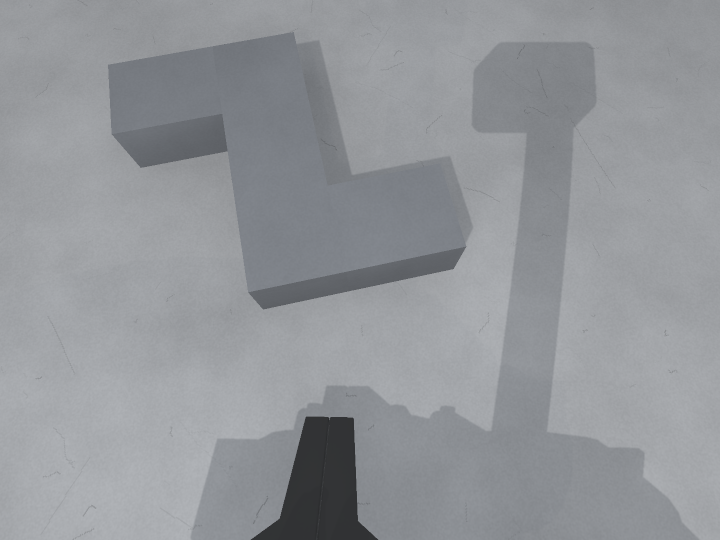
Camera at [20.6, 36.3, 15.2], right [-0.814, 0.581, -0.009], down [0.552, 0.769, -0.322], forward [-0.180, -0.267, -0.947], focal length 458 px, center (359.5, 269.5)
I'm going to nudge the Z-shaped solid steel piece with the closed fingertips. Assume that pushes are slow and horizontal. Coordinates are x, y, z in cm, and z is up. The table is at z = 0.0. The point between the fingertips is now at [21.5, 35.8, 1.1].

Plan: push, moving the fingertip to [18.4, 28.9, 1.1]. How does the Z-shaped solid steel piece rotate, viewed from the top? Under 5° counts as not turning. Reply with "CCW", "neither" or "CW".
neither

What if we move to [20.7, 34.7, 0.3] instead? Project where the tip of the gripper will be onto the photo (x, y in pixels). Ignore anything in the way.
[331, 386]
